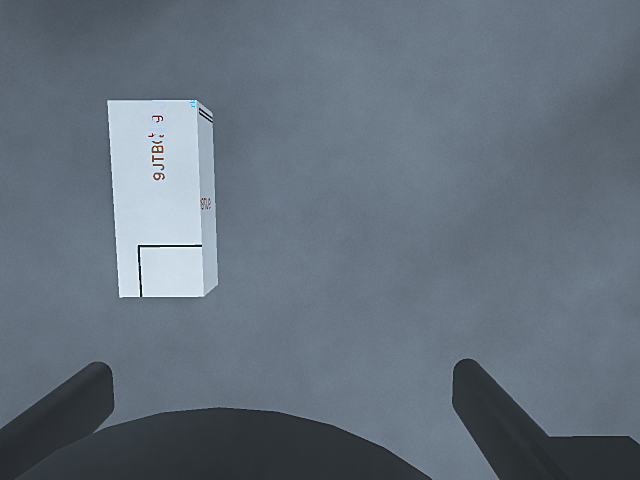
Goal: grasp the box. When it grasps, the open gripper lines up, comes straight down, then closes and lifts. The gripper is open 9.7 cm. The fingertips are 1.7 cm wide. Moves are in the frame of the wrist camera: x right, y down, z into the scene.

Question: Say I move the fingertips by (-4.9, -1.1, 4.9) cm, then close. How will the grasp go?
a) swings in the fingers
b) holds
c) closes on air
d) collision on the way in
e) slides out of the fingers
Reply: c

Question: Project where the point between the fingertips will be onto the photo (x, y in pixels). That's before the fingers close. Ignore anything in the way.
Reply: (176, 315)

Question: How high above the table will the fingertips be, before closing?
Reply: 3.3 cm

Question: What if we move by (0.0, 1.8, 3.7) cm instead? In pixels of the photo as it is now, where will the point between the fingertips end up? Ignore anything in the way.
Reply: (292, 396)

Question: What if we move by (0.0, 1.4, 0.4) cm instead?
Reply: (285, 428)

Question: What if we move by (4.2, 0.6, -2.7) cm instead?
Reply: (460, 456)

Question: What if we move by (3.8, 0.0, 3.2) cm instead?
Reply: (393, 354)

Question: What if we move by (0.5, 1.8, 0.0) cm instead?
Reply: (302, 447)

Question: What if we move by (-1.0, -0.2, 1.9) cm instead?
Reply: (258, 359)
